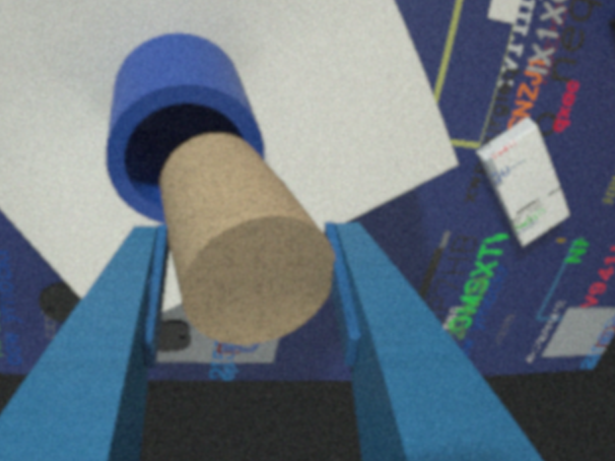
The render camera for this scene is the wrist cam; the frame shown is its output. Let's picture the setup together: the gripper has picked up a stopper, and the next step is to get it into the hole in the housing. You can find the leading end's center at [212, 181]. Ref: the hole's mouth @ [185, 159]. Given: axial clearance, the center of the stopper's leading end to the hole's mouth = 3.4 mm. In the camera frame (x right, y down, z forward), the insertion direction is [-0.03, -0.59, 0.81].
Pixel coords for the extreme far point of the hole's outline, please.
[194, 210]

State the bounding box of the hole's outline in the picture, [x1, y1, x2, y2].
[124, 102, 246, 211]

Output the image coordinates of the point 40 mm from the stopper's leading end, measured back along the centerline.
[259, 280]

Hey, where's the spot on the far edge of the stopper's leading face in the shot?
[218, 223]

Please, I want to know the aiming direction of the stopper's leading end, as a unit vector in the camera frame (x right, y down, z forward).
[-0.17, -0.57, 0.81]

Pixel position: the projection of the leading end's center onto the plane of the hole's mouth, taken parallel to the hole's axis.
[210, 174]

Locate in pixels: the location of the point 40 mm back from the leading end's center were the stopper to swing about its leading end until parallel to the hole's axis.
[230, 285]

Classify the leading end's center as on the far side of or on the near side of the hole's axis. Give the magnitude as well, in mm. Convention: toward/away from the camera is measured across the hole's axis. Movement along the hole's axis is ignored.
far side, 5.2 mm

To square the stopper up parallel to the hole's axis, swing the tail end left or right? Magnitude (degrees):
left, 8 degrees

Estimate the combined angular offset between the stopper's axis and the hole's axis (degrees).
8 degrees
